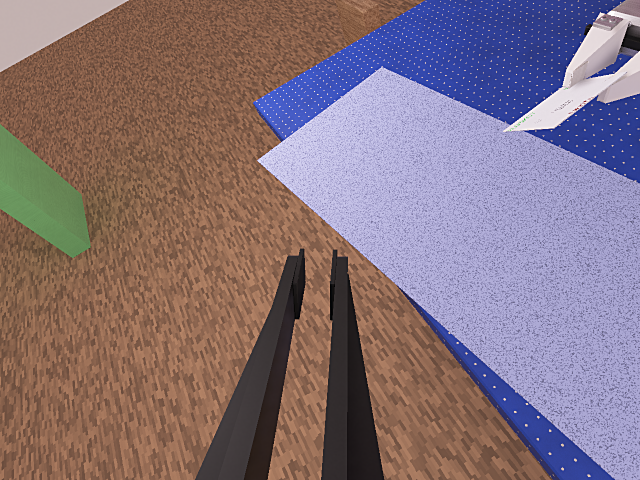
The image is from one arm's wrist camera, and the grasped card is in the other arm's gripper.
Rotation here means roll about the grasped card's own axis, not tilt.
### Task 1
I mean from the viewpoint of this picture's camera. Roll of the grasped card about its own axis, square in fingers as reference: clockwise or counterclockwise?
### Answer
Counterclockwise
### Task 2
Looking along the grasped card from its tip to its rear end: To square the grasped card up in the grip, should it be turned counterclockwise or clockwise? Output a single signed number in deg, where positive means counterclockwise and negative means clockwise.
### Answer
-32
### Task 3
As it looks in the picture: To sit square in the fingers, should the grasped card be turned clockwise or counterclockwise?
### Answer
Clockwise
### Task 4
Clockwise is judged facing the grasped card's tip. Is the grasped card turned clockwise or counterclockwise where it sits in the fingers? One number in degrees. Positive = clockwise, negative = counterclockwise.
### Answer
-32
